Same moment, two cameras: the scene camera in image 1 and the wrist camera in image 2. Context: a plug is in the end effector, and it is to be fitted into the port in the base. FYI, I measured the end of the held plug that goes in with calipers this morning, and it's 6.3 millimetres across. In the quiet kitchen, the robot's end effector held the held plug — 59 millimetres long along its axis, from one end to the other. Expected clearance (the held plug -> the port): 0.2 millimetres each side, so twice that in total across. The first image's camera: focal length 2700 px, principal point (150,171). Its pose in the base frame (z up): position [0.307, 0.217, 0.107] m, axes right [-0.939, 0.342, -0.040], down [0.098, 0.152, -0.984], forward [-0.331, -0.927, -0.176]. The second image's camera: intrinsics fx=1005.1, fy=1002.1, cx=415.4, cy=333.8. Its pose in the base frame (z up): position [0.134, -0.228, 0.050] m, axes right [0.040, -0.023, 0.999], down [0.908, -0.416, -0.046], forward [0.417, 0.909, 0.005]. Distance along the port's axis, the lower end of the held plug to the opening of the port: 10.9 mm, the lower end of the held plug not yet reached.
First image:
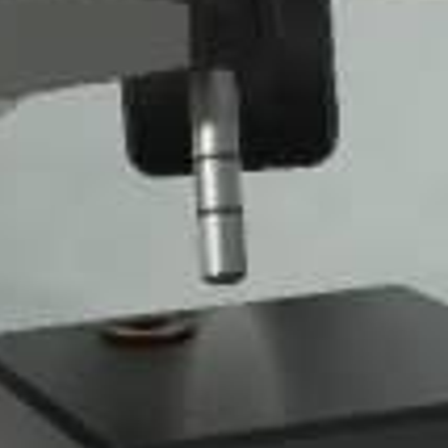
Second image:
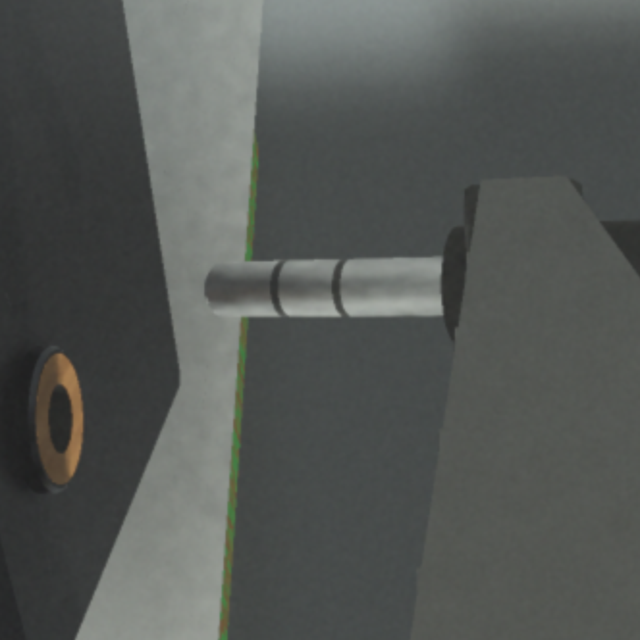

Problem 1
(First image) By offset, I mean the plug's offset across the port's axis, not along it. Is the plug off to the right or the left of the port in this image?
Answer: The right
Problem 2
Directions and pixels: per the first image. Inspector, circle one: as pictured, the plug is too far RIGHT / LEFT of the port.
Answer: Right
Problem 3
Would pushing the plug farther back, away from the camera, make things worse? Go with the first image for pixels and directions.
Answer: No
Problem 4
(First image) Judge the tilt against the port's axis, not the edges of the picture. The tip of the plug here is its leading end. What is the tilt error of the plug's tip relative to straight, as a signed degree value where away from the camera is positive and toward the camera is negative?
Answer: -20°
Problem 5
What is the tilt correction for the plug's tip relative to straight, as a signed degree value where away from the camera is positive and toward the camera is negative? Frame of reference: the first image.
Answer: +20°
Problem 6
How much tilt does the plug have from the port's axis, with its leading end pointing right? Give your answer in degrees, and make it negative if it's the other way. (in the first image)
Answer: 1
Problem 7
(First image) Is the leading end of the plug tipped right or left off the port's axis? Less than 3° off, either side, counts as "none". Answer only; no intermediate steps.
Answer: none
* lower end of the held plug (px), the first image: (224,282)
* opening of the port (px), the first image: (147,325)
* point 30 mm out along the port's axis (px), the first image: (138,121)
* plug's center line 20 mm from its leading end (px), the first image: (215,138)
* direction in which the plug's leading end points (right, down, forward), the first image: [0.06, 0.98, -0.17]
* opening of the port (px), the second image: (60,418)
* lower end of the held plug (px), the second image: (214,289)
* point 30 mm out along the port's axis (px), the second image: (375,404)
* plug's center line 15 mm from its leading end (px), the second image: (331,287)
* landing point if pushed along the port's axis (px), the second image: (120,293)
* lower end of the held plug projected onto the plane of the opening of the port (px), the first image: (227,360)
